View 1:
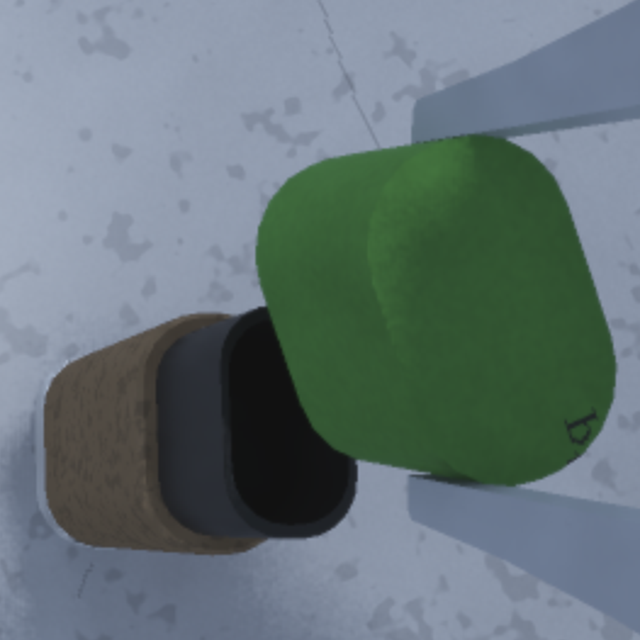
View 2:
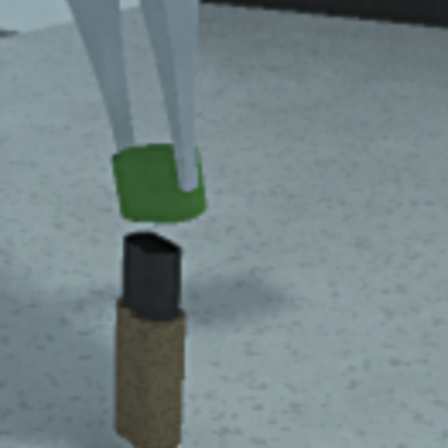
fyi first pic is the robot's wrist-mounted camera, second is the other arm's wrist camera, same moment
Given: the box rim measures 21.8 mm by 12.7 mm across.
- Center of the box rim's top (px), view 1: (288, 420)
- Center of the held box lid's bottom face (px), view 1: (366, 308)
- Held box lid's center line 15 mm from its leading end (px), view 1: (469, 310)
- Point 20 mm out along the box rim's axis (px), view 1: (377, 406)
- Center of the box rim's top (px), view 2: (152, 243)
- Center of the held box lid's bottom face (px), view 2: (163, 212)
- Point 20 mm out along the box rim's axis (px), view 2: (153, 181)
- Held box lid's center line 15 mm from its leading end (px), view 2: (155, 163)
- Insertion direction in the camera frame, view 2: [-0.02, 0.92, 0.38]
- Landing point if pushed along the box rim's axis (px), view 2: (162, 254)
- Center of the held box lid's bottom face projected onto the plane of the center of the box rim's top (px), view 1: (308, 326)
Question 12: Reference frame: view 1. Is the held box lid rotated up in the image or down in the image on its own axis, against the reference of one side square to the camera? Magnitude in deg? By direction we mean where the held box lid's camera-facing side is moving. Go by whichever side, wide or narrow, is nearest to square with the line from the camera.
Down, 21°
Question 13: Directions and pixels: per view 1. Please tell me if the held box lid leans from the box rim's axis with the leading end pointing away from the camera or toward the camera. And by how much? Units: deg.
Toward, 6°
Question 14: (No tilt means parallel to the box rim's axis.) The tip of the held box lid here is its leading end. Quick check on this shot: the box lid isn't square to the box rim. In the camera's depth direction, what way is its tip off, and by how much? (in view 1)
Toward the camera, 6°
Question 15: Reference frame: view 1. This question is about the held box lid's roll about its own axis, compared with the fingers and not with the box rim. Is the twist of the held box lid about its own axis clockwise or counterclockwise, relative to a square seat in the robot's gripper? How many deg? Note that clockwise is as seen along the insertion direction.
Counterclockwise, 21°
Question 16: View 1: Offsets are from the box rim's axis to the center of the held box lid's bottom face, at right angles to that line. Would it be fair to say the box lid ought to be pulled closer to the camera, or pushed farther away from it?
pulled
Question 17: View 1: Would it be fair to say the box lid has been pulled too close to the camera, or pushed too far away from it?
pushed
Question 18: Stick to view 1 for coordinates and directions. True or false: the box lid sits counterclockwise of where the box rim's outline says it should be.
True.
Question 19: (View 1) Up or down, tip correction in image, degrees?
Down 9°
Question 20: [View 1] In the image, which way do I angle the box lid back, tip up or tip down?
Tip down
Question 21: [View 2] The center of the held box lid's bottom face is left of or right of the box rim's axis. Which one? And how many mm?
Right, 3.3 mm
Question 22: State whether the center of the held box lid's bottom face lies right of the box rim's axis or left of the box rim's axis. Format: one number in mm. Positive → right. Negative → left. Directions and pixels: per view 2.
3.3
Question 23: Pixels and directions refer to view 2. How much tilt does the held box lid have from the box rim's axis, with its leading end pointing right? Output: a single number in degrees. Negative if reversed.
10
